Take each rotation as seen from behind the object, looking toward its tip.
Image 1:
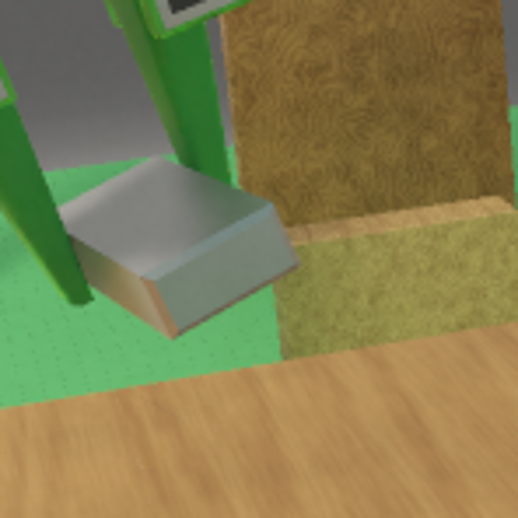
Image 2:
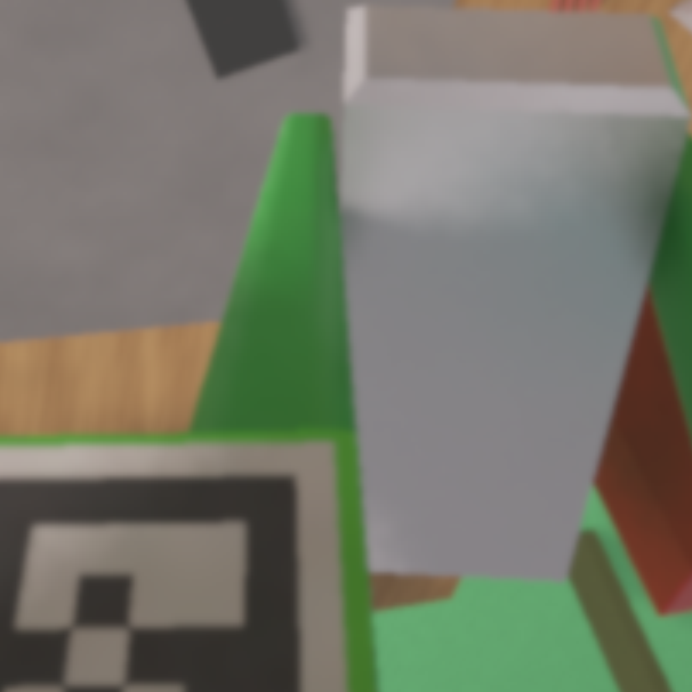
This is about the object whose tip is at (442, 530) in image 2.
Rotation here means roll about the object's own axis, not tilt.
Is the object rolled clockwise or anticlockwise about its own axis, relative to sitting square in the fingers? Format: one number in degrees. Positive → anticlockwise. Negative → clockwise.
-4
